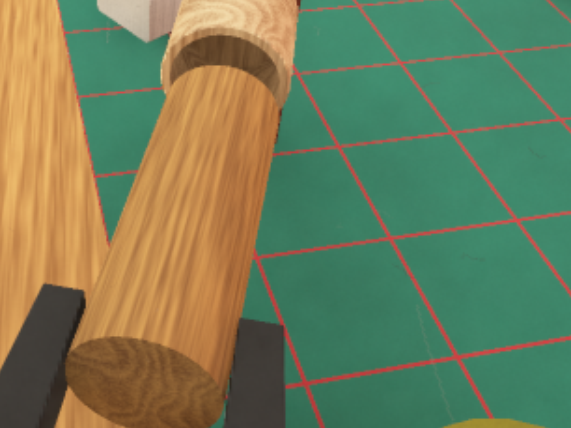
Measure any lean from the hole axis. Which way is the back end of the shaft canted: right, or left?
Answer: It's canted left.
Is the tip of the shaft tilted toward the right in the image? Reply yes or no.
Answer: yes
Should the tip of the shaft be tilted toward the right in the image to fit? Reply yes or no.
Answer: no
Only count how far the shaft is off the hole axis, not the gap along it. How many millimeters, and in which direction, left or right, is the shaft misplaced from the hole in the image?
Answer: 0.9 mm, right
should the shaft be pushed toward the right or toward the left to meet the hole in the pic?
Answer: toward the left
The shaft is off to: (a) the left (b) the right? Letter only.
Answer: b
